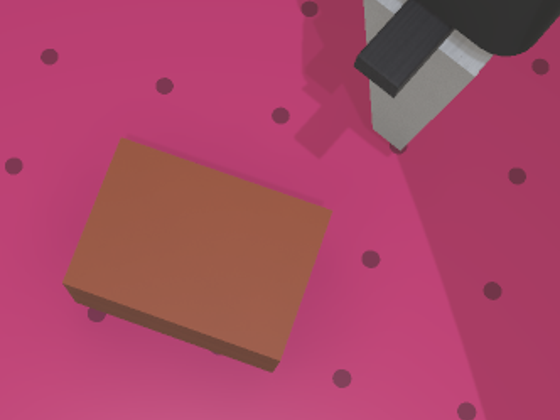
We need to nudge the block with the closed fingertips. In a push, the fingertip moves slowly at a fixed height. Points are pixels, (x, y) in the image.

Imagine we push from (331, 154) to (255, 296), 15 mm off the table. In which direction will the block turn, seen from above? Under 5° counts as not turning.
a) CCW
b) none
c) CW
c
